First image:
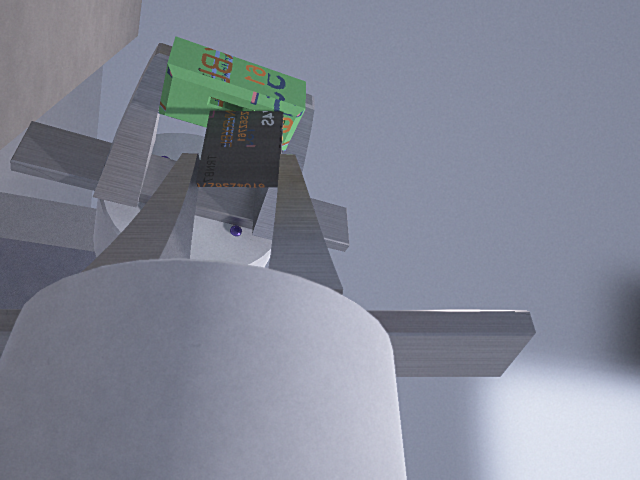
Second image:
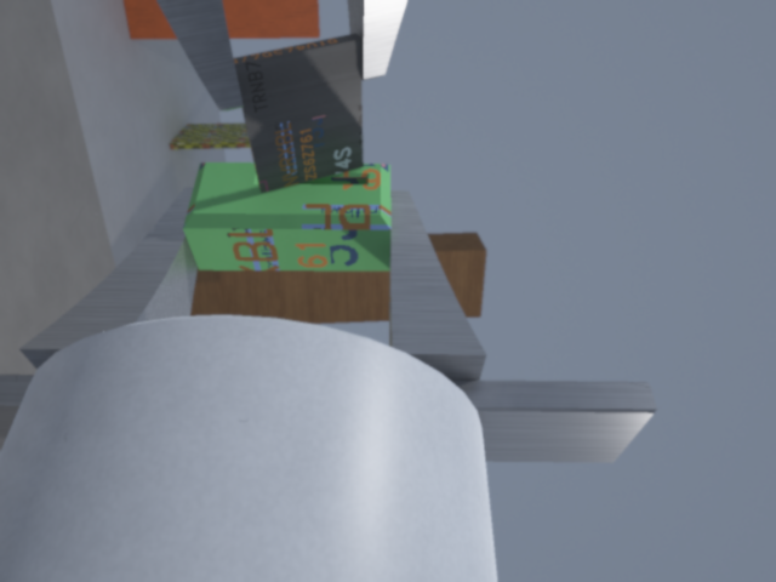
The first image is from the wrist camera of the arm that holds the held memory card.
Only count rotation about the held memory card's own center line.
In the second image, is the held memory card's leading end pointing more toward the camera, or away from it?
Away

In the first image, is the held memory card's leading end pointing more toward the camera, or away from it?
Away

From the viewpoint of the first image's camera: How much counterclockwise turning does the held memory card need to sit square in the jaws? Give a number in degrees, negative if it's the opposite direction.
0.0

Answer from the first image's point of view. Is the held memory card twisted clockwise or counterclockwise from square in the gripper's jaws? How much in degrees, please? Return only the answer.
0.0 degrees
